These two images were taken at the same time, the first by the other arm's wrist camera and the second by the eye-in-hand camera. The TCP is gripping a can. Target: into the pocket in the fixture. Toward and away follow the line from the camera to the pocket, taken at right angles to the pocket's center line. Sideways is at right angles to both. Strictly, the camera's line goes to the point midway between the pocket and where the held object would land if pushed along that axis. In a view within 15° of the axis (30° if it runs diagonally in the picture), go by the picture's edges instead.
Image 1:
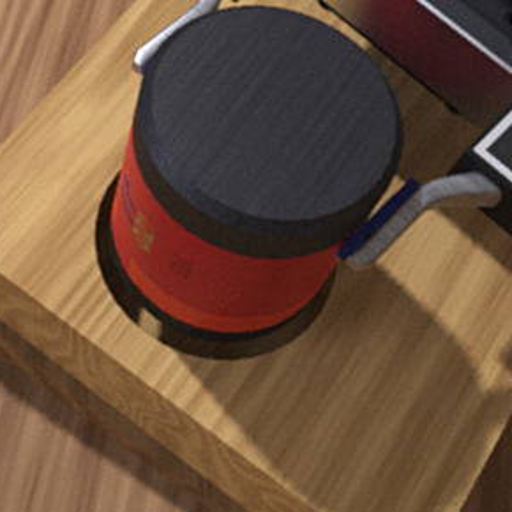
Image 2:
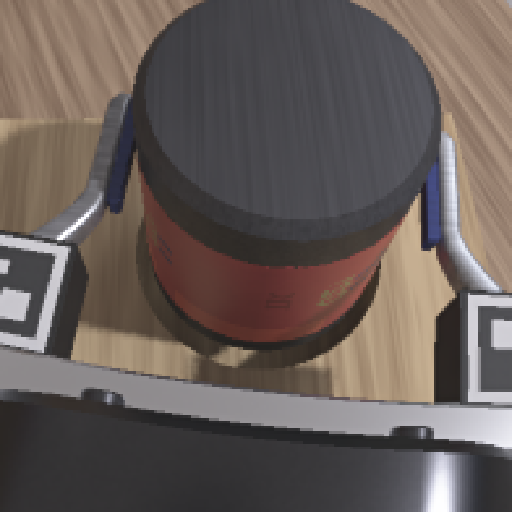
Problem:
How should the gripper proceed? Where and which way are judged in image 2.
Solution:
It's lined up and straight, so push it straight in.
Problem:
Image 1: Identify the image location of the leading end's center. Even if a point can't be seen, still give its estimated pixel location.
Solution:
(215, 241)
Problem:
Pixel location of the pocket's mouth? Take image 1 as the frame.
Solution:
(216, 241)
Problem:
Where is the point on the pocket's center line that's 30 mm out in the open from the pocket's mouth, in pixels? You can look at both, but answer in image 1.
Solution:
(244, 175)
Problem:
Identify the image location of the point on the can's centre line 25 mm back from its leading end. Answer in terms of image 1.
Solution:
(239, 187)
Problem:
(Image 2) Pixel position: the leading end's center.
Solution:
(260, 248)
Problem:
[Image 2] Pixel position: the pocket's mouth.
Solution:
(260, 250)
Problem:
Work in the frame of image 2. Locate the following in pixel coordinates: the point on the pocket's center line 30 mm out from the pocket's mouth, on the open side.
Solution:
(274, 177)
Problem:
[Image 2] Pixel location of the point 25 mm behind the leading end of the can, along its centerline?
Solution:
(272, 190)
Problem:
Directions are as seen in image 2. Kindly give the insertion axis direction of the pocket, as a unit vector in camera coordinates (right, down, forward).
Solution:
[-0.01, 0.60, 0.80]
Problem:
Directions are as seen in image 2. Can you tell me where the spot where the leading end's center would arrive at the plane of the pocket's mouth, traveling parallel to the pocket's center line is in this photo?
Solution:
(260, 249)
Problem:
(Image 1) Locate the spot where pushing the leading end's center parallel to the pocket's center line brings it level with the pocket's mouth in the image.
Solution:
(215, 241)
